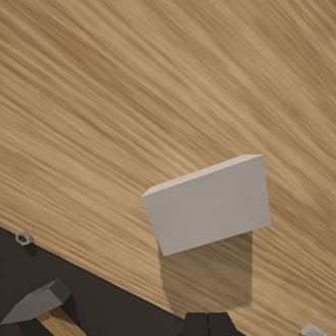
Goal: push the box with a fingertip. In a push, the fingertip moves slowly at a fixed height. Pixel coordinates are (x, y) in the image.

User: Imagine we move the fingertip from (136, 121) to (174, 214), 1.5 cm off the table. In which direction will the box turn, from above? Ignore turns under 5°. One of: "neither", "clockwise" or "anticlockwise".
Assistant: anticlockwise
